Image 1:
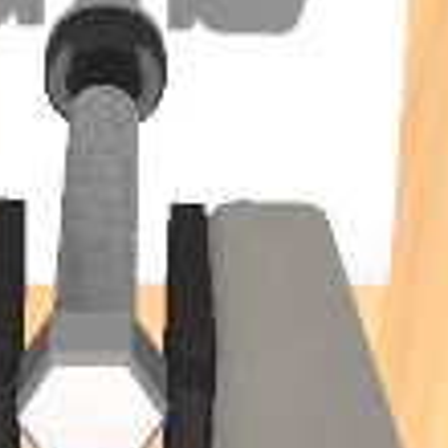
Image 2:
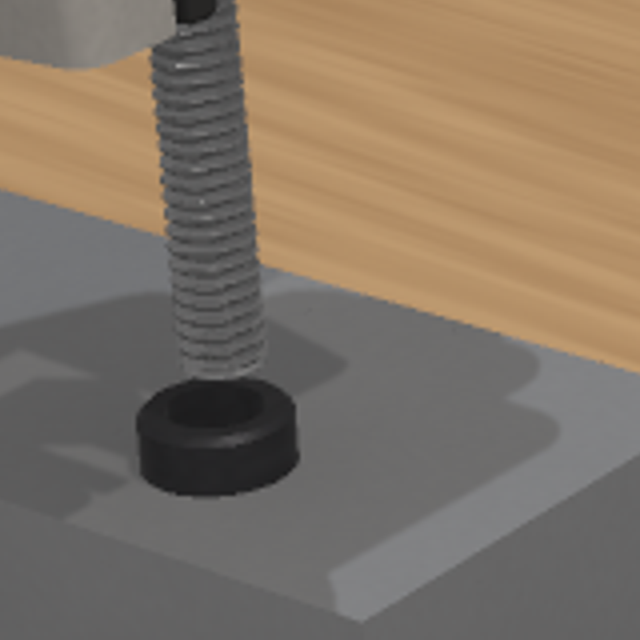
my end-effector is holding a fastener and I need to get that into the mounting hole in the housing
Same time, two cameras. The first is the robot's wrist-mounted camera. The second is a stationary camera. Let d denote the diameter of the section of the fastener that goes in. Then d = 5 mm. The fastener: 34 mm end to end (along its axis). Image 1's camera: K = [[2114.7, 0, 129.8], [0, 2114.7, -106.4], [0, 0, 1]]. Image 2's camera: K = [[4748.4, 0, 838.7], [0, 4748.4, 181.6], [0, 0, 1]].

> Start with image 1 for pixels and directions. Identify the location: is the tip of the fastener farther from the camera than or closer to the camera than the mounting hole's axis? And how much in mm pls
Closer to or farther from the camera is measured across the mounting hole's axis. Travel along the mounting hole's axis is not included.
farther, 1 mm
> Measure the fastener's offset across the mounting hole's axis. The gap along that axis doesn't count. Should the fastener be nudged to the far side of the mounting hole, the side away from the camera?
No
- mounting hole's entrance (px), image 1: (104, 82)
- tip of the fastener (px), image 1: (103, 114)
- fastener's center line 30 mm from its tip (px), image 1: (92, 378)
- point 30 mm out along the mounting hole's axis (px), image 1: (99, 333)
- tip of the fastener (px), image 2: (223, 362)
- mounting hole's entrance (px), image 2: (215, 406)
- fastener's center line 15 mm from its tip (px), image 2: (199, 106)
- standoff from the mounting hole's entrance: 3 mm
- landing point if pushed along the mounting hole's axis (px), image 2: (227, 410)
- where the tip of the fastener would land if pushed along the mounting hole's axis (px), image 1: (104, 94)
